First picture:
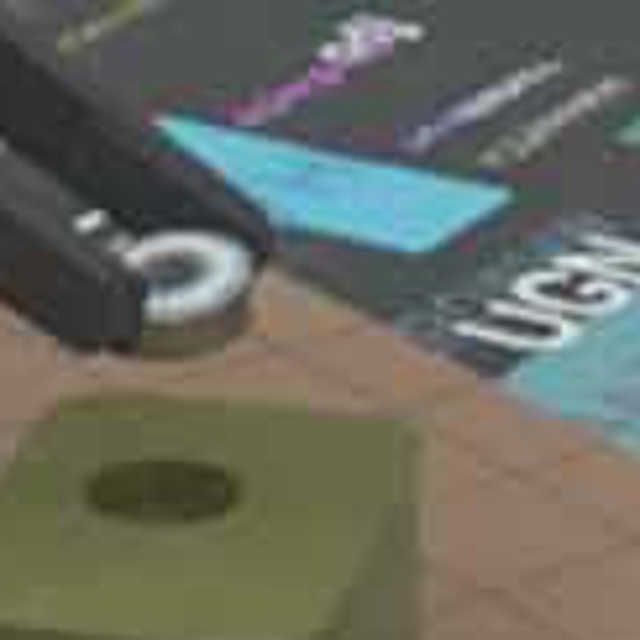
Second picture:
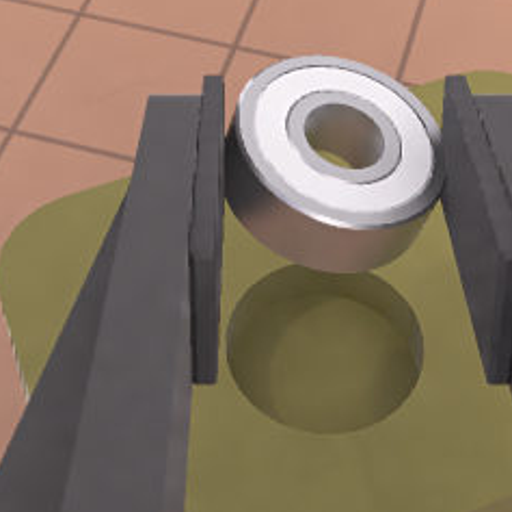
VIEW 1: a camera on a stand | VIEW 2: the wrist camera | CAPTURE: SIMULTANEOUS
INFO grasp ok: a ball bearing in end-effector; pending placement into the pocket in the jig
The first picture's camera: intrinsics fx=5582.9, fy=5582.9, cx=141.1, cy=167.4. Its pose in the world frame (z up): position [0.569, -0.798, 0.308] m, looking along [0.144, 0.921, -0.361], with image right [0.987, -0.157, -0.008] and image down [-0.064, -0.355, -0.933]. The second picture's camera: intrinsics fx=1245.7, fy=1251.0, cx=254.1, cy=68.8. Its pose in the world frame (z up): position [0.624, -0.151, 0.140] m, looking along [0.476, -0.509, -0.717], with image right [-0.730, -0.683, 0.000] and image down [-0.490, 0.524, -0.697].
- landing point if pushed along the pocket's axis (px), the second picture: [313, 326]
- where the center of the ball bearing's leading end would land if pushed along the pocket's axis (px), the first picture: [180, 493]
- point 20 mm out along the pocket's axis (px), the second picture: [333, 217]
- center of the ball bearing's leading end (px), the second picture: [322, 182]
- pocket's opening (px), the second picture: [324, 342]
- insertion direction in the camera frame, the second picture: [0.00, 0.70, 0.72]
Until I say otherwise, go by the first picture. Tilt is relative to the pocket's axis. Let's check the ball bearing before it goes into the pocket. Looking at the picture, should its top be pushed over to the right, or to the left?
Right
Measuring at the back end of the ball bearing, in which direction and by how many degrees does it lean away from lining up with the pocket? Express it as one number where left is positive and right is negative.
+9°
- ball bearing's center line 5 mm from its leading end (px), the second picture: [339, 145]
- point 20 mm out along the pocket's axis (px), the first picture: [162, 336]
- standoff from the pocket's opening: 22.5 mm
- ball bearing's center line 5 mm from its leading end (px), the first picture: [172, 282]
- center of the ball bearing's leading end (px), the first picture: [179, 317]
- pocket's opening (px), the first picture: [163, 491]
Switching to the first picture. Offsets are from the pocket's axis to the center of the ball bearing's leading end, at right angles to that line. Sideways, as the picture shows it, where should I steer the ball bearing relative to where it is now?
Further left
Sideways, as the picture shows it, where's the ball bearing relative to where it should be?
Too far right
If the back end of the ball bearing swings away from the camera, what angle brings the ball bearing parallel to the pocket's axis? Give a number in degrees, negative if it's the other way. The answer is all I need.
+11
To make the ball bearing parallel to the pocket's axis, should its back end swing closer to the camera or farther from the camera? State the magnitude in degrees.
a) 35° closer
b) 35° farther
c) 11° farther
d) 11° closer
c
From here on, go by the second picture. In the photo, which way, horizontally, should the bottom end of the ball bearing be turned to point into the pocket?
Right
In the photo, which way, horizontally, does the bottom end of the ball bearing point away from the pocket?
Left
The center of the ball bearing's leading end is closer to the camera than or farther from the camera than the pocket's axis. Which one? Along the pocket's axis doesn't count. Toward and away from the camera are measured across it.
farther
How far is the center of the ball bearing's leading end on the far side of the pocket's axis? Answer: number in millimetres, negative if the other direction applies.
+1.8
